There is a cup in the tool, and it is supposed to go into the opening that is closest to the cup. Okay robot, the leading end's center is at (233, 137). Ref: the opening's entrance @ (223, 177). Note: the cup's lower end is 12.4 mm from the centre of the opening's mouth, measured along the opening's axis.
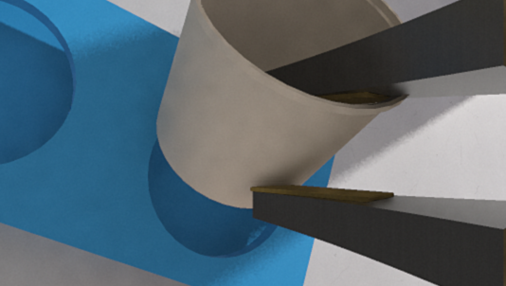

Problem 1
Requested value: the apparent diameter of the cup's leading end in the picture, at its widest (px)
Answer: 159 px
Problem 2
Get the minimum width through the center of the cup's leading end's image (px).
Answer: 116 px
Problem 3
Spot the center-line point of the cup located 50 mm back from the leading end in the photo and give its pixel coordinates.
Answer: (309, 15)
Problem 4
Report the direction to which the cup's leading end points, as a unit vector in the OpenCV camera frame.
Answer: [-0.29, 0.57, 0.77]
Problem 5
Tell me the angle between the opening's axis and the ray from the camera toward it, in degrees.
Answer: 26°
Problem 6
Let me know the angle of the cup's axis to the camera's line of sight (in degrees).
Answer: 43°
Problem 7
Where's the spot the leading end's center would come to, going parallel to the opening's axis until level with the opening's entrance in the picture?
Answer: (217, 143)
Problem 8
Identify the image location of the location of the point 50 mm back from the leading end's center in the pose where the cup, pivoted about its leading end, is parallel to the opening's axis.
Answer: (336, 101)
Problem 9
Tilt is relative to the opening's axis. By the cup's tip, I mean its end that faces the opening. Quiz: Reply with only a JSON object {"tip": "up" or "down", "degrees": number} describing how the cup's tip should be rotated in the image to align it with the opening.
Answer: {"tip": "up", "degrees": 26}
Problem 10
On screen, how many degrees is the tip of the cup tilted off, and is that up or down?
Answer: 26°, down
